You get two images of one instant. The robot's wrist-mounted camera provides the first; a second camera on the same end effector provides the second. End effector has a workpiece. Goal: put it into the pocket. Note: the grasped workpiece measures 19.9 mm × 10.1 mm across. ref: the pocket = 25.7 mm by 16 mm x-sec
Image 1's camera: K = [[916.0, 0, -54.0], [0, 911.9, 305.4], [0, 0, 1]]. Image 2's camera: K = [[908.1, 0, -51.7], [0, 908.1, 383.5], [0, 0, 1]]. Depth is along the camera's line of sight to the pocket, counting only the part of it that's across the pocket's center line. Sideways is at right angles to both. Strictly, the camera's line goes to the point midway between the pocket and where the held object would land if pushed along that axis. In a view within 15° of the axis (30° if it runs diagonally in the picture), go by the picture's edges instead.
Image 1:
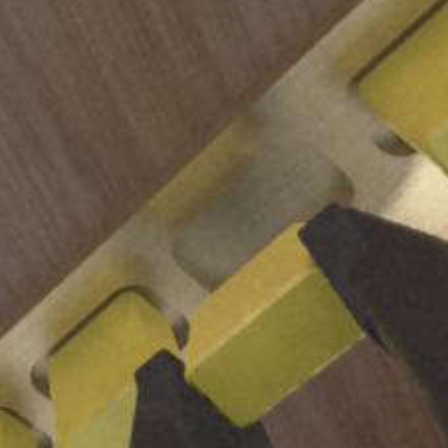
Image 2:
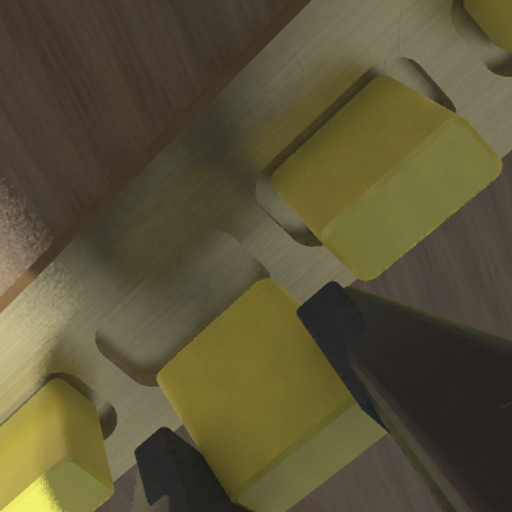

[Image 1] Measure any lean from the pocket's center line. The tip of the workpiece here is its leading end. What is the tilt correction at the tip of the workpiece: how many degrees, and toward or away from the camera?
19° toward the camera

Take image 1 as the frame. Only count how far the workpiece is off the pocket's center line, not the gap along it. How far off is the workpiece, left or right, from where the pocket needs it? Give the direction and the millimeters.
4 mm left

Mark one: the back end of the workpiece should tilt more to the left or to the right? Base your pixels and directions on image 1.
right

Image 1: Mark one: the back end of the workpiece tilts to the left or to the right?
left

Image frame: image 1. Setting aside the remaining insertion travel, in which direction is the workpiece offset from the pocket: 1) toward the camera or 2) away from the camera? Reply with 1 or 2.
2

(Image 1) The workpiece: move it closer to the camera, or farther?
Closer
